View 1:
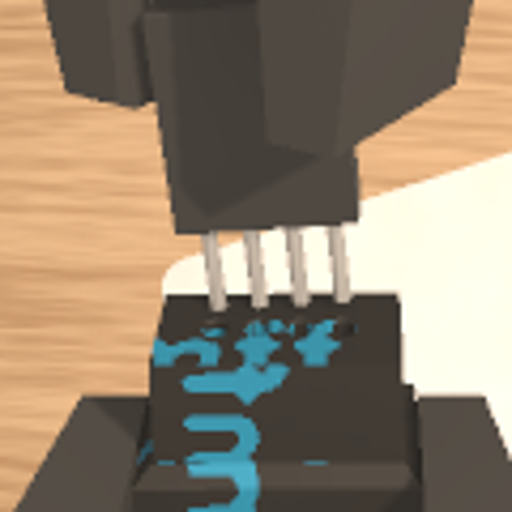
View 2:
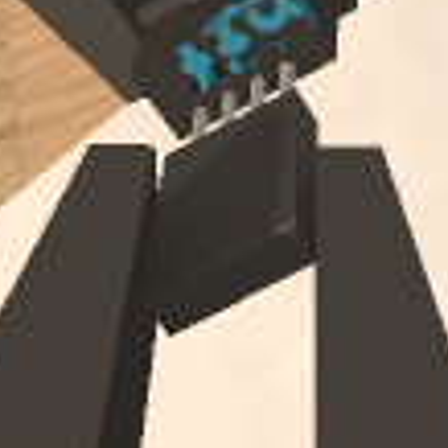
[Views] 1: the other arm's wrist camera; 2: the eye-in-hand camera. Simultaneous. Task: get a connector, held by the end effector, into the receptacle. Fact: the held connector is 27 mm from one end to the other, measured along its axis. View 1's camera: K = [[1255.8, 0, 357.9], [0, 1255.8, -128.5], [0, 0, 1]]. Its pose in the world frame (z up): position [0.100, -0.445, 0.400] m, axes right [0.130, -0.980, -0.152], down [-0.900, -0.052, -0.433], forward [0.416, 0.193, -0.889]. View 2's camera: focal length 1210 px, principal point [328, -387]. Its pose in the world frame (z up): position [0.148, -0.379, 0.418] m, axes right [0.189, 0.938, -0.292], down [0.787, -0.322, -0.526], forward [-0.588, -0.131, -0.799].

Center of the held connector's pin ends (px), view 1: [280, 302]
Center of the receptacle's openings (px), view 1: [279, 327]
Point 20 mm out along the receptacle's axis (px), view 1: [275, 104]
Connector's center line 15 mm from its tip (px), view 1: [260, 141]
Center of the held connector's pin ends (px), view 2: [244, 89]
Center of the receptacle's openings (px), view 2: [232, 67]
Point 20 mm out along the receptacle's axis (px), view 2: [204, 204]
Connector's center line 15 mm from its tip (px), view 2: [238, 183]
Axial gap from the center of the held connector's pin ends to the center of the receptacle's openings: 0.7 mm
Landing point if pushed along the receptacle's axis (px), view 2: [244, 84]
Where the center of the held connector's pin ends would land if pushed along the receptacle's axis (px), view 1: [281, 309]
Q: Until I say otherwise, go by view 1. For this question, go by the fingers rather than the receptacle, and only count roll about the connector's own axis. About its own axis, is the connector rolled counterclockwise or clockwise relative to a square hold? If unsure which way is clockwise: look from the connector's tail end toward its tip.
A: Counterclockwise
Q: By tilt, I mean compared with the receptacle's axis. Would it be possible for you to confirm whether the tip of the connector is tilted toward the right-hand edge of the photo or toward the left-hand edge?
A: It is tilted toward the right-hand edge.
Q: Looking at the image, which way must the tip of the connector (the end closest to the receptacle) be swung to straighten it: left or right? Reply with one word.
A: left
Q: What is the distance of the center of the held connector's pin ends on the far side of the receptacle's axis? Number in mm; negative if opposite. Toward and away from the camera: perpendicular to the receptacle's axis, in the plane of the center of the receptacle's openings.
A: 2.4
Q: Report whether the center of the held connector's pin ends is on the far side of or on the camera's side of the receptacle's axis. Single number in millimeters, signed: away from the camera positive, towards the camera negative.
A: 2.4
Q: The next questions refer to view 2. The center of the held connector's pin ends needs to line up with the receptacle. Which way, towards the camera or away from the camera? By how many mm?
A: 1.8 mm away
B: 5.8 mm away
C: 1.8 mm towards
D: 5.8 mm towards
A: C
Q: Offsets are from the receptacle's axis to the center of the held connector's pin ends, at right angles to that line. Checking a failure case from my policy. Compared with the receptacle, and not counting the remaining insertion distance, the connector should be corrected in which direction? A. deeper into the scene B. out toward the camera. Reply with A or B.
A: B
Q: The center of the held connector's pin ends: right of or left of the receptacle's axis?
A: Right
